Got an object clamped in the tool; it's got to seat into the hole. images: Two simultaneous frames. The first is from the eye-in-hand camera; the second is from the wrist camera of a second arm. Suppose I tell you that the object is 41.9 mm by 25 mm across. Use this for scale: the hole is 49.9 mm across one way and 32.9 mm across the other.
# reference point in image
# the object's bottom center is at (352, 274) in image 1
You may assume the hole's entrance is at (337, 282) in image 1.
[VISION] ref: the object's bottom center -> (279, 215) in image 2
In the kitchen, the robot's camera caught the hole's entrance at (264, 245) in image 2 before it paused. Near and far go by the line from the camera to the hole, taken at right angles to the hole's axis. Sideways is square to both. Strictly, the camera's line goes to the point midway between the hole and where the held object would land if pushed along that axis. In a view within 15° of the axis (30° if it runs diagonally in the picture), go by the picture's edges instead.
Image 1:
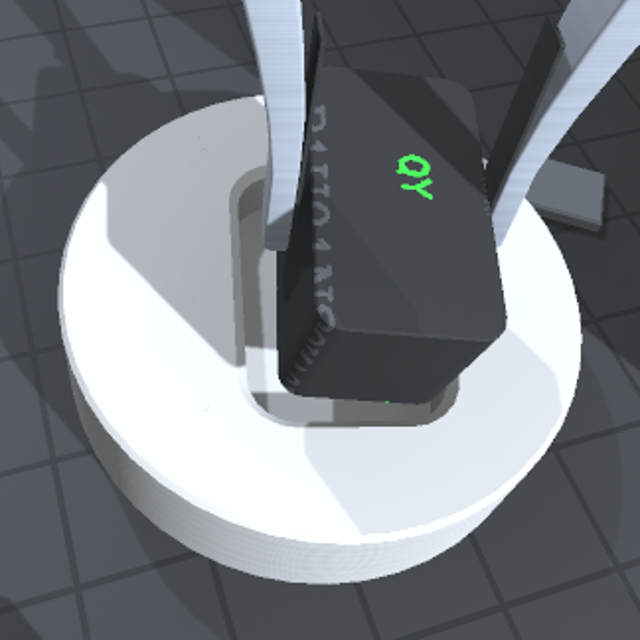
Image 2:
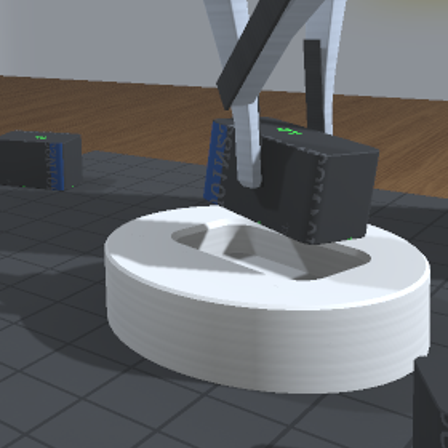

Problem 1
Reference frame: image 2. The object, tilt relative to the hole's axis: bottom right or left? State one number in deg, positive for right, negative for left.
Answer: -8
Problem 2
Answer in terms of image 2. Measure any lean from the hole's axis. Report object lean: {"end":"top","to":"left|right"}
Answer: {"end":"top","to":"right"}
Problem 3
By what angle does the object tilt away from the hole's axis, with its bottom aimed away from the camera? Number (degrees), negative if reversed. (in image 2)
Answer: 1
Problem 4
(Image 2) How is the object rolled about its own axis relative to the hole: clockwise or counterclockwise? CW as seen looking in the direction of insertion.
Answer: clockwise
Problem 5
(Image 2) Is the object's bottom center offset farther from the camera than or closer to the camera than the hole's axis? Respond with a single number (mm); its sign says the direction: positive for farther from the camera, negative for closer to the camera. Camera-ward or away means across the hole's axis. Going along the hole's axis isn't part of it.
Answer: -3
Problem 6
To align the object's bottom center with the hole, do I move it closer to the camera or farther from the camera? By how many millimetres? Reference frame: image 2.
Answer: farther, 3 mm
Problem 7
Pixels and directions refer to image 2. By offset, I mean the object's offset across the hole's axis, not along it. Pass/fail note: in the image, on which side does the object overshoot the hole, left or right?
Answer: Right
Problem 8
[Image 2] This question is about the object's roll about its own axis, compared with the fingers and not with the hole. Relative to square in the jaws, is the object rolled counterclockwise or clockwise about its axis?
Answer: clockwise
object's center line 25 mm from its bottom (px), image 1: (401, 192)
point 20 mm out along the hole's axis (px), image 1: (357, 212)
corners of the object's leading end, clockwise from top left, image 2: (197, 196), (256, 190), (371, 237), (308, 246)
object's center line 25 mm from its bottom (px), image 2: (291, 134)
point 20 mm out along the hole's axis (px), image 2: (263, 182)
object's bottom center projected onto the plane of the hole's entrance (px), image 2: (280, 250)
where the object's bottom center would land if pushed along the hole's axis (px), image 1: (341, 309)
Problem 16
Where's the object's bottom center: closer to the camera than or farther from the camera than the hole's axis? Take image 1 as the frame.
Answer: closer
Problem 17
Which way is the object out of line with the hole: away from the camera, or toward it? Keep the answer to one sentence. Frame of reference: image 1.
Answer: It is out of line toward the camera.
